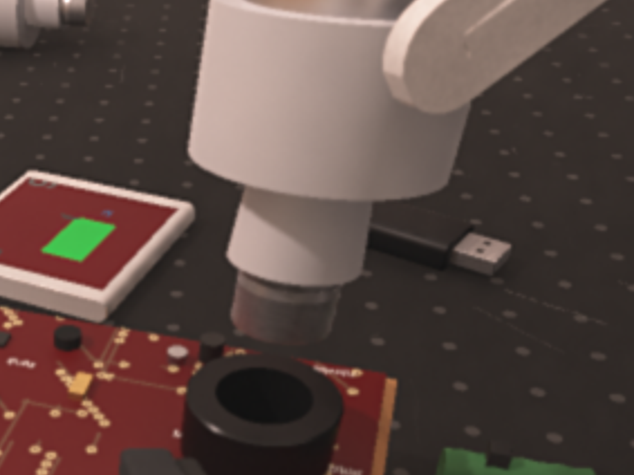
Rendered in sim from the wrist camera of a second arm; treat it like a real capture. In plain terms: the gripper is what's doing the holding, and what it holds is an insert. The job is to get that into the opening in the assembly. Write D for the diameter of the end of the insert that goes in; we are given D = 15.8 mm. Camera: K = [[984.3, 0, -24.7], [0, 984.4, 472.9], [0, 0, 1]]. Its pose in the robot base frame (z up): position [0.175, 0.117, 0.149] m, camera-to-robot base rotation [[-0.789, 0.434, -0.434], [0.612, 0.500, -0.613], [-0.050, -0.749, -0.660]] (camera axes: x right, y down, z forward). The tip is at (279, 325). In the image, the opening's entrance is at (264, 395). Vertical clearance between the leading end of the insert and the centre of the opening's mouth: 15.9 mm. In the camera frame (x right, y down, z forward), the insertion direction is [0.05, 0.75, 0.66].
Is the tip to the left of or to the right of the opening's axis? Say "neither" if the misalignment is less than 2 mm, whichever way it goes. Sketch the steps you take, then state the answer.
Tip at (279, 325), opening at (264, 395)
Gap along the axis ≈ 15.9 mm
Pushed straight in, it lands at (265, 402)
Its miss has a component of 2.8 px right
Scale that way ≈ 5.93 px/mm
Offset = 2.8 / 5.93 = 0.5 mm
So: neither
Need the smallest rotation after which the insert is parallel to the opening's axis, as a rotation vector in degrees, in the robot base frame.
[-4, 9, 0]
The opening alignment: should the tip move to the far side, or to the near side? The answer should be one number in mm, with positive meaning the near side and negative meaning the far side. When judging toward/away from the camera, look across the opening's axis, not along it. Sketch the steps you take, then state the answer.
Tip at (279, 325), opening at (264, 395)
Gap along the axis ≈ 15.9 mm
Pushed straight in, it lands at (265, 402)
Its miss has a component of 7.3 px to the near side
Scale that way ≈ 3.4 px/mm
Offset = 7.3 / 3.4 = 2.1 mm
So: -2.1
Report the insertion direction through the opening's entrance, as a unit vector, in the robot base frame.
[0.00, 0.00, -1.00]
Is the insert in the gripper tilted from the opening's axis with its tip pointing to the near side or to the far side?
near side
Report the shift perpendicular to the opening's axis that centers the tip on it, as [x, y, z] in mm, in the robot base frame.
[-1.5, -1.6, 0.0]
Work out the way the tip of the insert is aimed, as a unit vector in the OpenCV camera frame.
[-0.03, 0.84, 0.55]
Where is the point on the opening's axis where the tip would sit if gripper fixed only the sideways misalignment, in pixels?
(277, 317)
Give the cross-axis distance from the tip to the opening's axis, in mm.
2.2 mm
